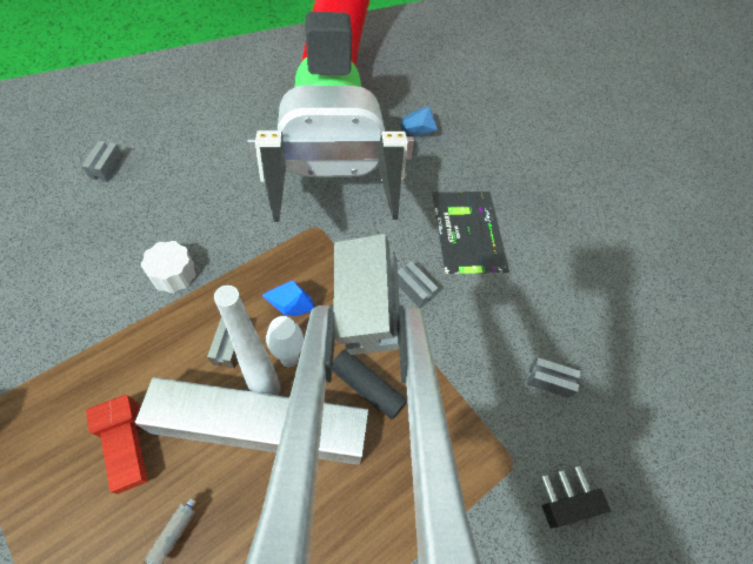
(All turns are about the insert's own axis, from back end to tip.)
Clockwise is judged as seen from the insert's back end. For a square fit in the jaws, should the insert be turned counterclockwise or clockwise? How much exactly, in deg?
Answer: 17° clockwise
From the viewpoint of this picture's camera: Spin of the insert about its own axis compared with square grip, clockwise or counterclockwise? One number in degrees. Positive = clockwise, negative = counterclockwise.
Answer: -17
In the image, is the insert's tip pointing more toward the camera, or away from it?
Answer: away
